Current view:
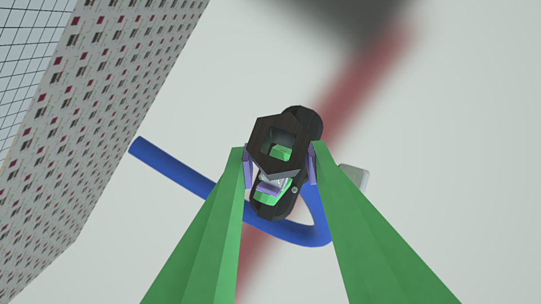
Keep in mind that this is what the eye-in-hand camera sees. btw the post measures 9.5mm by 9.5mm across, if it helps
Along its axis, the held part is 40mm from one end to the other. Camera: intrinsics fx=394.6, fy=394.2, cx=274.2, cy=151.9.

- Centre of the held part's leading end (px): [278, 156]
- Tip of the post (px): [273, 169]
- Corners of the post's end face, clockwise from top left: [268, 157], [285, 164], [278, 181], [261, 174]
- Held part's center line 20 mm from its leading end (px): [278, 150]
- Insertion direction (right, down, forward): [0.02, 0.14, 0.99]
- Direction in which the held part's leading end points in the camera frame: [0.00, 0.12, 0.99]
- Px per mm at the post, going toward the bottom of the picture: 2.3
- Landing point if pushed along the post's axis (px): [278, 156]
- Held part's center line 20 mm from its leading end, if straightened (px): [277, 150]

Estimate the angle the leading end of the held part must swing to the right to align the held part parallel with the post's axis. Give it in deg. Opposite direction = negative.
1

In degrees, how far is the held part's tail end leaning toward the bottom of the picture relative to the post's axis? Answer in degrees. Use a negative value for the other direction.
1

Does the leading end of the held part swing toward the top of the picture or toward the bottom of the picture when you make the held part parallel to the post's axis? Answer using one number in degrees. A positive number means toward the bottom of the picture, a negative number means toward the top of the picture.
1

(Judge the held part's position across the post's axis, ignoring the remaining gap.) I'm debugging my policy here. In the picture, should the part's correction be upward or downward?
Downward
